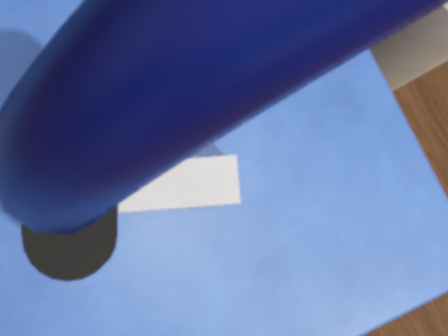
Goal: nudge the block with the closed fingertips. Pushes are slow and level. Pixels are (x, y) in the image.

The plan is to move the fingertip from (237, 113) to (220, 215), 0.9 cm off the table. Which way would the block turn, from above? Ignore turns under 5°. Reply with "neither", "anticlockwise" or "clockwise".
clockwise
